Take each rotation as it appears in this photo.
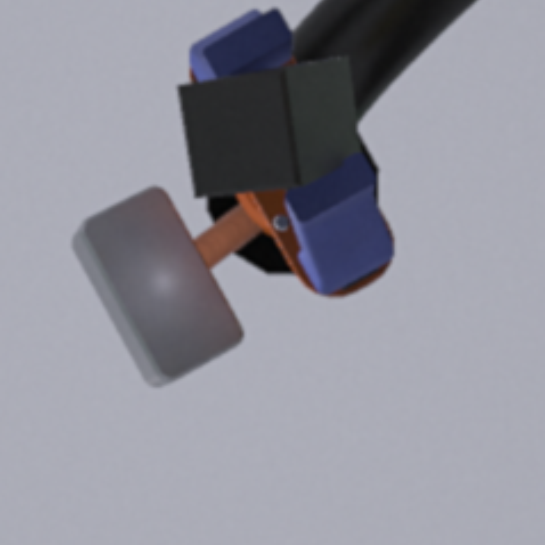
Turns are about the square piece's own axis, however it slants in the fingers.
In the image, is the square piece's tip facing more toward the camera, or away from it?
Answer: toward
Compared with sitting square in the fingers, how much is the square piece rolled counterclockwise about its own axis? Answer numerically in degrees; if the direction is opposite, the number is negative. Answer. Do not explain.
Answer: -24
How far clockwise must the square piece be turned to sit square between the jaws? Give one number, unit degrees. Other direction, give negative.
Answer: -24
